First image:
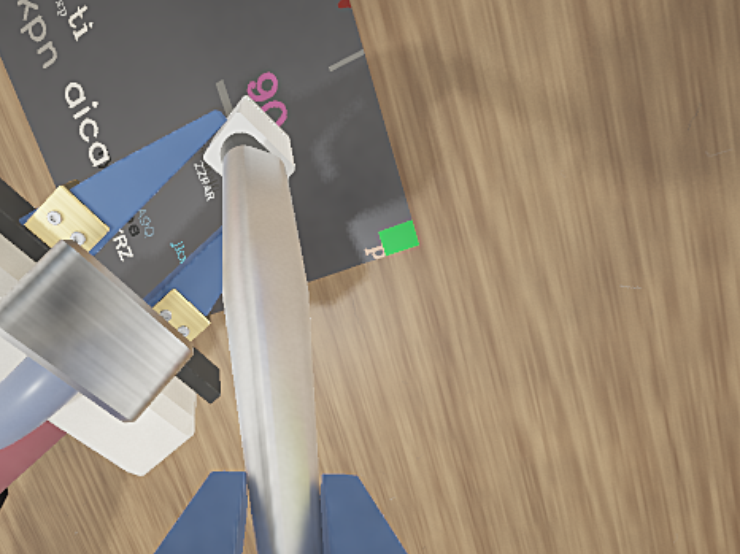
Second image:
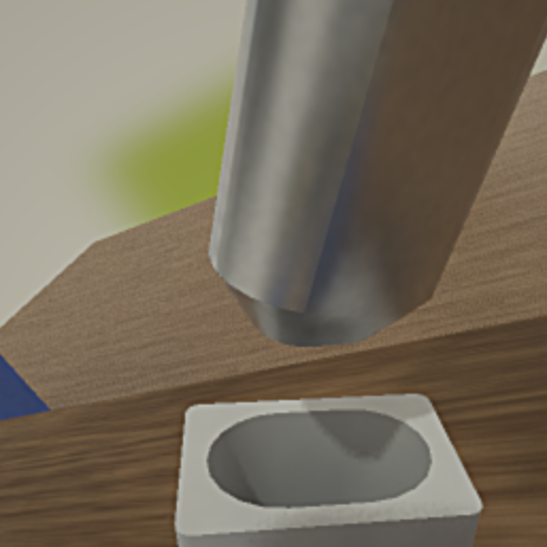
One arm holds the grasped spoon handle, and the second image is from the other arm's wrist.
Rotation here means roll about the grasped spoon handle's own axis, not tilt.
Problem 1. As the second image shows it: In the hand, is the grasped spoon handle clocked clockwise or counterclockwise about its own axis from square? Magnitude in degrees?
20.8° clockwise

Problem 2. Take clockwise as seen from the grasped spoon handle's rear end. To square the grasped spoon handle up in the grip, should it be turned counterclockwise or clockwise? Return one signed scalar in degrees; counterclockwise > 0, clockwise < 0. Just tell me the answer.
20.8

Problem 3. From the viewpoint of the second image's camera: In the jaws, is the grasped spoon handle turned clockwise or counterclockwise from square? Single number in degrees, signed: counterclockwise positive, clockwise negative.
-20.8

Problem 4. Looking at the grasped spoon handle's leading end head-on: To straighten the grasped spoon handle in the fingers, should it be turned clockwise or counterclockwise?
Clockwise
